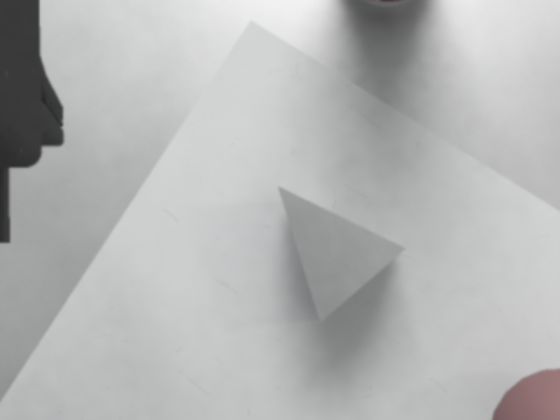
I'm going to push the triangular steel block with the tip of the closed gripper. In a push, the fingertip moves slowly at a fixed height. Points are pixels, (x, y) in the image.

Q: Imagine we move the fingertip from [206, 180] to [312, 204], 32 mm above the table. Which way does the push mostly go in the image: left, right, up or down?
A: right

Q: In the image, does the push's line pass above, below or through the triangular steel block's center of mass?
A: Above it

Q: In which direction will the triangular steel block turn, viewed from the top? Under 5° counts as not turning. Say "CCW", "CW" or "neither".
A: CW
